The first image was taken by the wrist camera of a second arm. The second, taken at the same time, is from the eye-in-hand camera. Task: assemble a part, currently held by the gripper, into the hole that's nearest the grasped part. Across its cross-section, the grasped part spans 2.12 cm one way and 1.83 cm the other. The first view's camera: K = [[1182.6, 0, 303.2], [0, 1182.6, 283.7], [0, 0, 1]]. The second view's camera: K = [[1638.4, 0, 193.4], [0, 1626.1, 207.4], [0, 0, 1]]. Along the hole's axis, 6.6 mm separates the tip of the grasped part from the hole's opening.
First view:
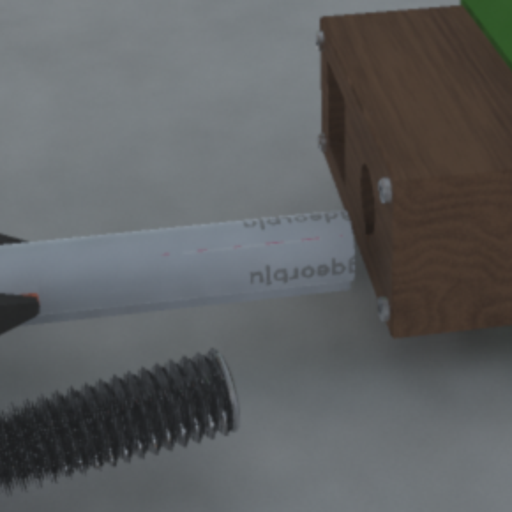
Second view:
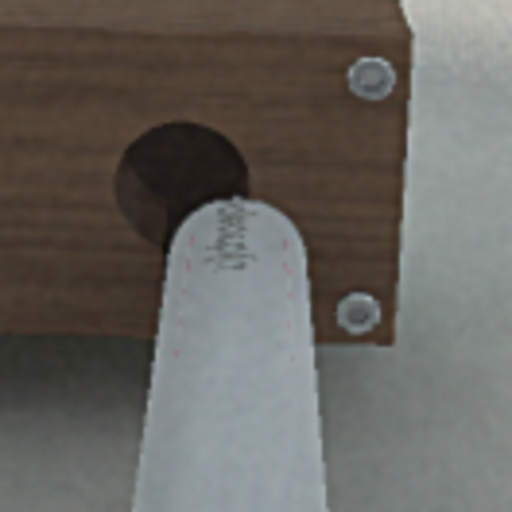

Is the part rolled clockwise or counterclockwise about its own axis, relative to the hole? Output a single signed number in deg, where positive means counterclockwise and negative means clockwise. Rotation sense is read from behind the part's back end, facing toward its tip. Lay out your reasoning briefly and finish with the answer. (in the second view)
Across its tip, its midline runs from [169, 261] to [305, 265]
Matched to the hole, that would run from [169, 261] to [305, 265]
So it's rolled about 0°
Answer: 0
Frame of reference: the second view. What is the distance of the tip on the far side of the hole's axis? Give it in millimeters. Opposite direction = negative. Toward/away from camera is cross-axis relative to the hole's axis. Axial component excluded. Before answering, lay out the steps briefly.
The second view: tip at [237, 263], hole at [182, 187]
The first view: tip at [348, 245], hole at [367, 199]
Let g be the gap along the axis, d the offset away from the second view's camera, and s the offset to the right in the second view
s ≈ 8.2 mm
In the second view it looks 9.2 mm out along the axis: 0.31 g + 0.95 d - 0.06 s = 9.2
In the first view it looks 6.0 mm out along the axis: 0.98 g + 0.1 d - 0.15 s = 6.0
Solving: g = 6.6 mm, d = 8.1 mm
Answer: 8.1
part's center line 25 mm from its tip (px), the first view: [251, 255]
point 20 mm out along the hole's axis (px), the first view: [290, 207]
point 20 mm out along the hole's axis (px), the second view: [175, 235]
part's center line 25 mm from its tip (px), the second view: [235, 335]
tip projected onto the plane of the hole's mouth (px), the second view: [237, 246]
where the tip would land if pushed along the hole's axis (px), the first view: [373, 242]
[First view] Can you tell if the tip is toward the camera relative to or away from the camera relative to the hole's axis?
toward
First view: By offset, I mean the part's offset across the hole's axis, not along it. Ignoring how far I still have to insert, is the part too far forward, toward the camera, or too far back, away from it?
It's too far forward.
